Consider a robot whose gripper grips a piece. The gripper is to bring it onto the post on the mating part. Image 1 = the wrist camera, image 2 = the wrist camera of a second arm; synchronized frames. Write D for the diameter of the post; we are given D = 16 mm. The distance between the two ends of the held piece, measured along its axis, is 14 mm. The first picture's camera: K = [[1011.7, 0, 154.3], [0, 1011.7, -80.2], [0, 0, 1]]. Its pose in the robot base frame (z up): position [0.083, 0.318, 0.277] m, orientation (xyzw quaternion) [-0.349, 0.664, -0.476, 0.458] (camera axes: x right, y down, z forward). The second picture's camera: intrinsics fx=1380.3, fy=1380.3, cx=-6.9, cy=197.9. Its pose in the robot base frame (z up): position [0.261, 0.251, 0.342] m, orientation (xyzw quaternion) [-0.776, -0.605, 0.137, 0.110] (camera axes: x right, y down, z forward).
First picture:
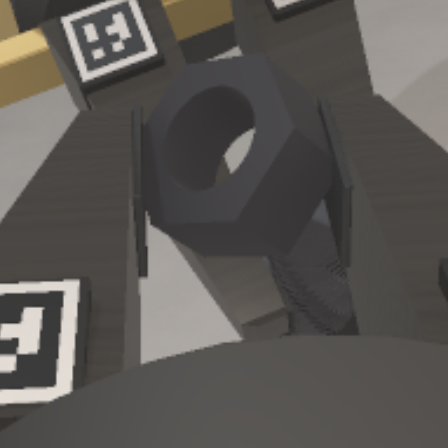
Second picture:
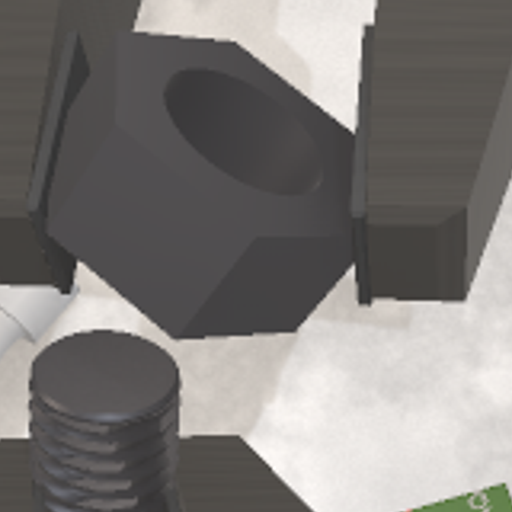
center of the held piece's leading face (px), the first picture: [258, 174]
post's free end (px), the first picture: [305, 219]
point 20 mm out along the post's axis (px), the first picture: [298, 162]
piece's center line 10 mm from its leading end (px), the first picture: [221, 147]
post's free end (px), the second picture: [104, 370]
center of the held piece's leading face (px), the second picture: [169, 232]
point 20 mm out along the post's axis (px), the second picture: [106, 200]
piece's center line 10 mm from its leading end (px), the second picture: [223, 158]
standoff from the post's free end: 1.74 cm
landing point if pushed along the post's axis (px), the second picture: [164, 380]
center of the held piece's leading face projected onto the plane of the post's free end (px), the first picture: [267, 222]

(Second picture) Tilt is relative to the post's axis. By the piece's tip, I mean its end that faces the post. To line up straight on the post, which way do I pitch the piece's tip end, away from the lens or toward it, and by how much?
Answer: Toward the lens, 9°

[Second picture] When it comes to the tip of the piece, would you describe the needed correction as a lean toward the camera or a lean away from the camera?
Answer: Toward

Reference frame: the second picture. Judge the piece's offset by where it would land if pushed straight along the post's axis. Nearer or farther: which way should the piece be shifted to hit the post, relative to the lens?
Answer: Farther

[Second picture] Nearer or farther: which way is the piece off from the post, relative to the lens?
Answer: Nearer

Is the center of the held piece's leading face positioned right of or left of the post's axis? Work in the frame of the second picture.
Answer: right

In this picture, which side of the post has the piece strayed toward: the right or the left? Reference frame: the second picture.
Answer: It has strayed toward the right.

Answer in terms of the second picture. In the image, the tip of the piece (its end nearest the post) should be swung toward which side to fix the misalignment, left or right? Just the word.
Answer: right

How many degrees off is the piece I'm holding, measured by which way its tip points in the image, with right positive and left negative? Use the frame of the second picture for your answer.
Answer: -27°
